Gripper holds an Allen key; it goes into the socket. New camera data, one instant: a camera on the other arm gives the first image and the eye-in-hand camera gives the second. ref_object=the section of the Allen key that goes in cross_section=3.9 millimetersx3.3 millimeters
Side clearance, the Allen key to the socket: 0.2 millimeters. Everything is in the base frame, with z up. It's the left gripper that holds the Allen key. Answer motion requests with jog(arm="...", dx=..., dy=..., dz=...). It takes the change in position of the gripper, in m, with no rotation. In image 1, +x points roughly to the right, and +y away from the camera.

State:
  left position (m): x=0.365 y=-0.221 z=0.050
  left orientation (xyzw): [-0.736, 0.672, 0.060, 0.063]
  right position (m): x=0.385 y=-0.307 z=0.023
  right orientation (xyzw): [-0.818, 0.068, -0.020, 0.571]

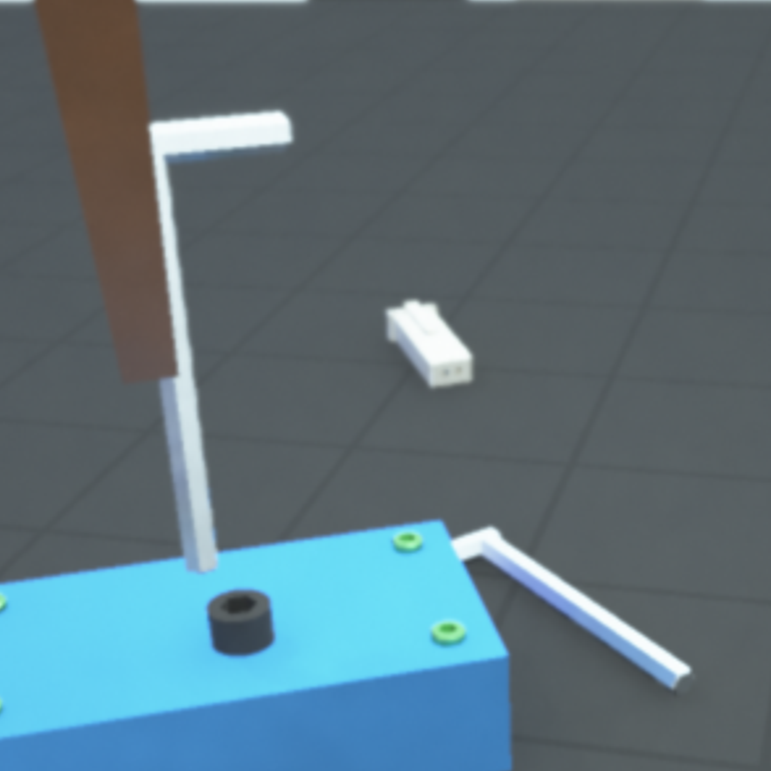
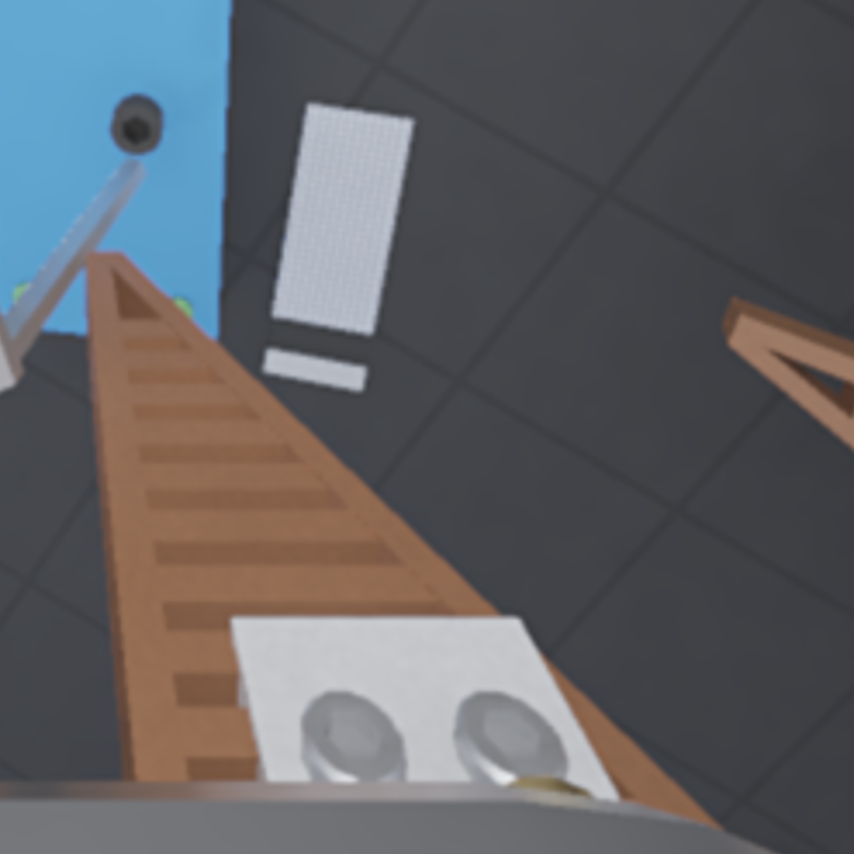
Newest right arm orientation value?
[-0.818, 0.068, -0.020, 0.571]
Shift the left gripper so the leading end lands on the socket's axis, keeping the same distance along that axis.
jog(arm="left", dx=0.003, dy=0.000, dz=0.000)
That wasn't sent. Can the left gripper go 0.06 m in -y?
jog(arm="left", dx=0.000, dy=-0.060, dz=0.000)
